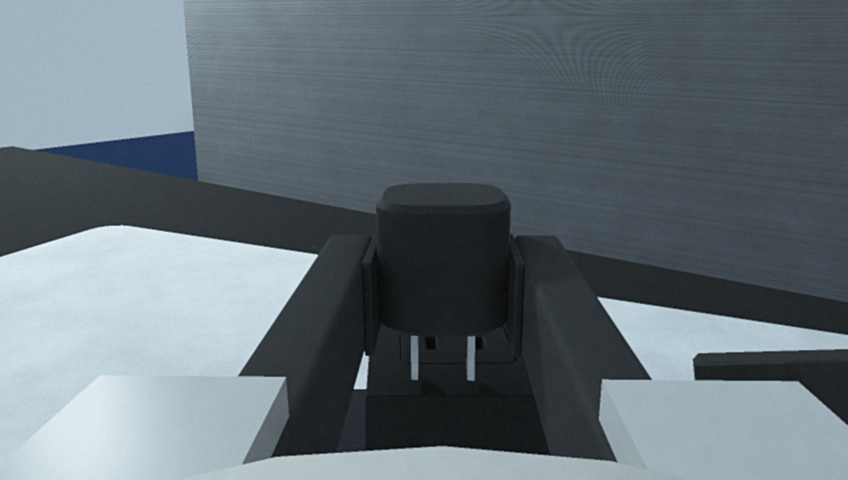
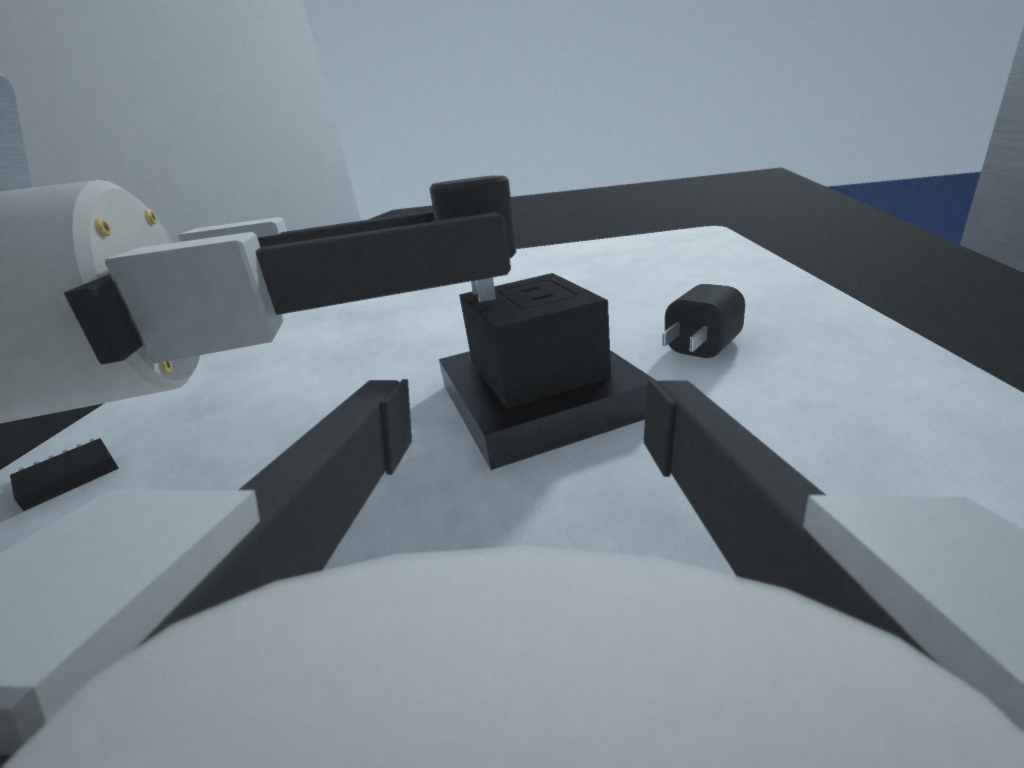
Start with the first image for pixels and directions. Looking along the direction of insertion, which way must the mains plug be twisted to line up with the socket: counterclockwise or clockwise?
counterclockwise

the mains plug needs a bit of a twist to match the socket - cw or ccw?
ccw

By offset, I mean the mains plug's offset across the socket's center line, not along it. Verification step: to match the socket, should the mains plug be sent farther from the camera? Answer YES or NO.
YES

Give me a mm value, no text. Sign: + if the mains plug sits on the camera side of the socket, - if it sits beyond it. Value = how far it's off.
20.4

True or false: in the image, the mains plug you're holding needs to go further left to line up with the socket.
False

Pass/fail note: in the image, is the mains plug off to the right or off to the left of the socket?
Off to the left

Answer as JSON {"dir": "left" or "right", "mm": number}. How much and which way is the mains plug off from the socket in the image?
{"dir": "left", "mm": 2.7}

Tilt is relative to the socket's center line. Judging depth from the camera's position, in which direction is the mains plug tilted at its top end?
Away from the camera's position

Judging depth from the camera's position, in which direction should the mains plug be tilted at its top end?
Toward the camera's position

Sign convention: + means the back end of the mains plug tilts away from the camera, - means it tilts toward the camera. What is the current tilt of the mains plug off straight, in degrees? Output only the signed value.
+2

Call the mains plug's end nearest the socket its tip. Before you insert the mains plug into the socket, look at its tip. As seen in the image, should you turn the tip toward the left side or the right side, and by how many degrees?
The left side, 2 degrees
